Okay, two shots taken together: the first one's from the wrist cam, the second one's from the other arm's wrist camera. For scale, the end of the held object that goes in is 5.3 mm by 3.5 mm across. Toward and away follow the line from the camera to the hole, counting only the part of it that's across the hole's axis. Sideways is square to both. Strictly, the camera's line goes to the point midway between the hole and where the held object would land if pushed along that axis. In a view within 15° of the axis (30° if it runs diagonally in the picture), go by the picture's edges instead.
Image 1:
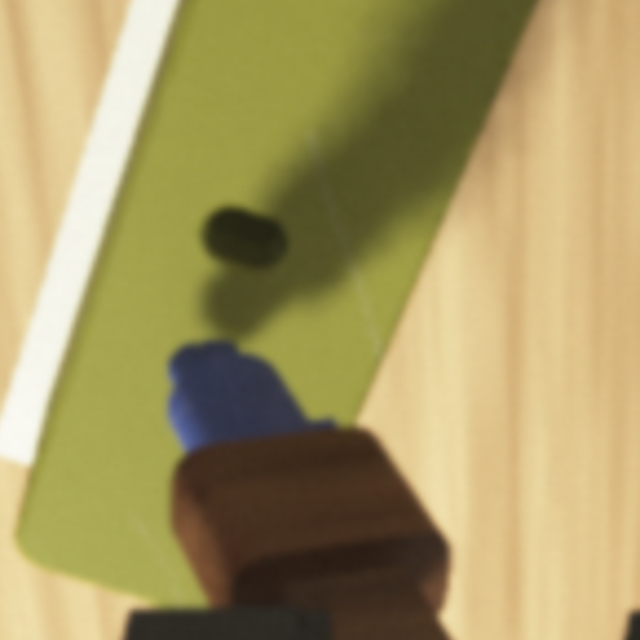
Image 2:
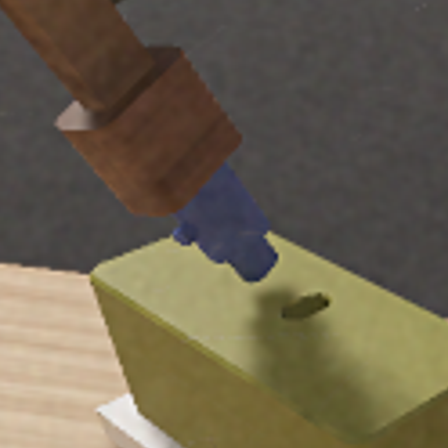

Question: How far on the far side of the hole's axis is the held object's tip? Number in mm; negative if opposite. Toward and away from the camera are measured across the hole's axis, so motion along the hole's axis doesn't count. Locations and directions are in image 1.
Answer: 8.1

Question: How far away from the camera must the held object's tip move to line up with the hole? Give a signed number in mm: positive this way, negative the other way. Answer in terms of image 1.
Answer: -8.1
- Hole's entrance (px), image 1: (245, 239)
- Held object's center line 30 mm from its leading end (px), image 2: (107, 68)
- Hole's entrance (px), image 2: (305, 306)
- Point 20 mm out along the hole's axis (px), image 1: (240, 361)

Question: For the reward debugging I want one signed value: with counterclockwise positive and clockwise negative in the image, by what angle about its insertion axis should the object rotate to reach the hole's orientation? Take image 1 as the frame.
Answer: -18.7°

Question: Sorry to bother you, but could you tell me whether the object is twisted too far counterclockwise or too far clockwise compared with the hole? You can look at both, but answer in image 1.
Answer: Counterclockwise
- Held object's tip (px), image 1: (203, 362)
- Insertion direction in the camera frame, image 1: [-0.05, -0.58, 0.82]

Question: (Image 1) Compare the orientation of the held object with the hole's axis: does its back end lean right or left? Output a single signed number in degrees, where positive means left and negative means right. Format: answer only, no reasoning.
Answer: -19.1

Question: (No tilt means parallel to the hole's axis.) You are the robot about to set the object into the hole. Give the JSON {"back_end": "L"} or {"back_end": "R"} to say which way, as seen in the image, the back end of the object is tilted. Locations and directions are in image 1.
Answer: {"back_end": "R"}
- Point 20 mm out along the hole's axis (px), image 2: (268, 152)
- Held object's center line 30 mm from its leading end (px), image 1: (354, 618)
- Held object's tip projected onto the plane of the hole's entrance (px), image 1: (204, 348)
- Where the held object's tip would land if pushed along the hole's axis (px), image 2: (265, 284)
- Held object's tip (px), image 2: (261, 267)

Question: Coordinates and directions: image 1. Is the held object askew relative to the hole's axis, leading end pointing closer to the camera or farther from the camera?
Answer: Closer

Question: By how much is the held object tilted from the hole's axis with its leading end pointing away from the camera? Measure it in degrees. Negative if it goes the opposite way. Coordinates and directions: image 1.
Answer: -5.0

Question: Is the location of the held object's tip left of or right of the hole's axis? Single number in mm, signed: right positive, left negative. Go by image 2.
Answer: -3.7

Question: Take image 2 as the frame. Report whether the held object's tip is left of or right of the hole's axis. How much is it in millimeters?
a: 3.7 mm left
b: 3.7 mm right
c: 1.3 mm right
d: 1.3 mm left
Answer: a
